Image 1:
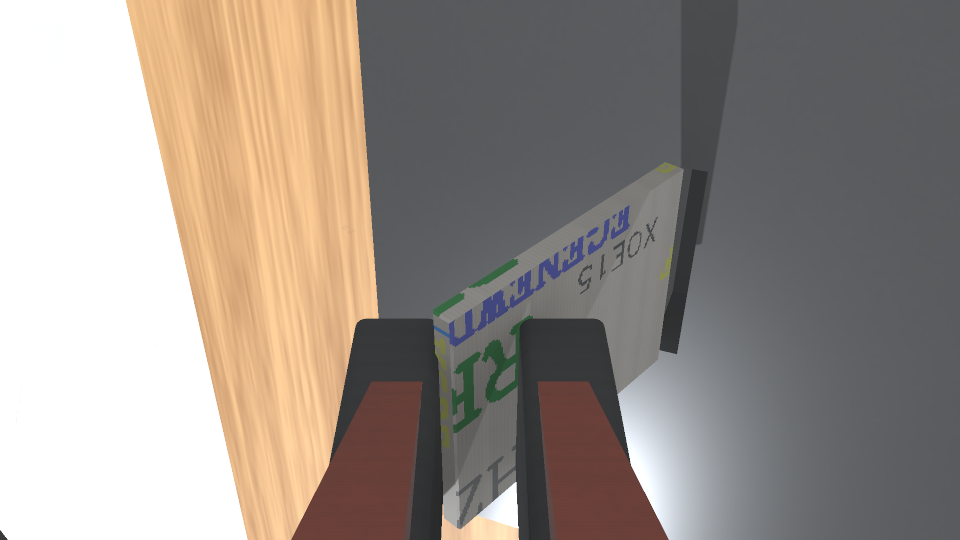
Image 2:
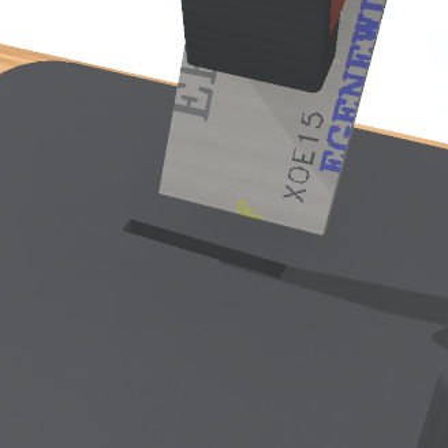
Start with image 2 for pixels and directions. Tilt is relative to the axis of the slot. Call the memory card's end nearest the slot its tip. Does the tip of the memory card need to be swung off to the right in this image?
Yes.
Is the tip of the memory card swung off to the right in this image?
No.
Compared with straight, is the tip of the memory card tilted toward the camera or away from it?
The tip is tilted 21° toward the camera.
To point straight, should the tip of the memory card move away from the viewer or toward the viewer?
away
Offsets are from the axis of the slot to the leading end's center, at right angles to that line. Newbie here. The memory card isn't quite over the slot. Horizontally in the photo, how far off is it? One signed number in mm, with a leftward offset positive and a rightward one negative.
-5 mm
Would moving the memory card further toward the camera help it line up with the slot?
No
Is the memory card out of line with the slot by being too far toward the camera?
Yes
